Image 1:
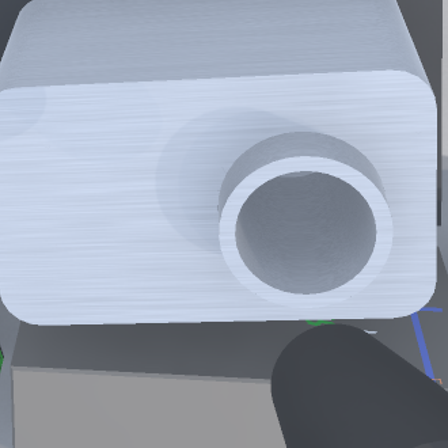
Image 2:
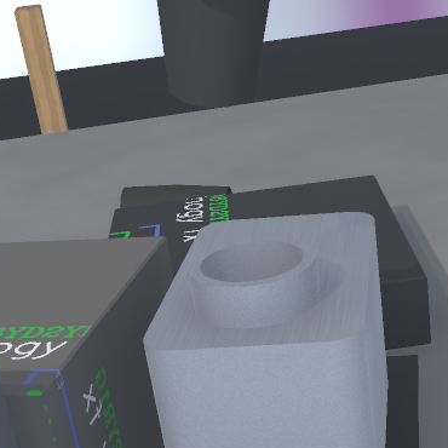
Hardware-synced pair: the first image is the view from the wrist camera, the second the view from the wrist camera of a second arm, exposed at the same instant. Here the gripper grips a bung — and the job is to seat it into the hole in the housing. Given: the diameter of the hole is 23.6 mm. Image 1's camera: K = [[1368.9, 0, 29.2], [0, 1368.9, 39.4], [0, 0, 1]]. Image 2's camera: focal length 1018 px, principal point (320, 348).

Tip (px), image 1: (332, 383)
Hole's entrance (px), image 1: (305, 233)
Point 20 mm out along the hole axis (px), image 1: (314, 295)
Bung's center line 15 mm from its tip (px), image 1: (363, 427)
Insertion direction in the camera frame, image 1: [0.12, -0.35, 0.93]
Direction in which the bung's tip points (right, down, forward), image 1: [-0.06, -0.14, 0.99]
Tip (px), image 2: (211, 88)
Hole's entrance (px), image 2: (251, 260)
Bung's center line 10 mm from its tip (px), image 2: (212, 41)
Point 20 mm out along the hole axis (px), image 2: (239, 174)
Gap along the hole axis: 39.1 mm
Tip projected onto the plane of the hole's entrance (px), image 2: (238, 263)
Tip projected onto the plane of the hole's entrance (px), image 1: (312, 249)

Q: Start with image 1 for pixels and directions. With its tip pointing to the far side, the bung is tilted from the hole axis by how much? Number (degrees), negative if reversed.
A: 10.5

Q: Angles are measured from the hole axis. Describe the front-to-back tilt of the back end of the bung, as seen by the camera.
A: Leaning toward the camera

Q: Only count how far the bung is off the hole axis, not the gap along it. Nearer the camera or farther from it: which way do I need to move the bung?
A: Nearer the camera.

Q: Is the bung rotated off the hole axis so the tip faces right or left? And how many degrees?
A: 12.3° left

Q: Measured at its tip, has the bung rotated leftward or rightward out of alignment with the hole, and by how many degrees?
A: Leftward, 12.3°

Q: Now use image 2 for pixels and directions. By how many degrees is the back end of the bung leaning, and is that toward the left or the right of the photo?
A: 8.9°, toward the right.

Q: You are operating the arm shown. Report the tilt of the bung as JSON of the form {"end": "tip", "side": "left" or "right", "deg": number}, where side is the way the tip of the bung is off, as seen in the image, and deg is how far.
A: {"end": "tip", "side": "left", "deg": 8.9}

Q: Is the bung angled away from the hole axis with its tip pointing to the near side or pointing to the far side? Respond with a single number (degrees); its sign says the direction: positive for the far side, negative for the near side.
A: 13.5

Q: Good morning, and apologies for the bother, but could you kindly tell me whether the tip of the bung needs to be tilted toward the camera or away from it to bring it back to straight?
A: Toward
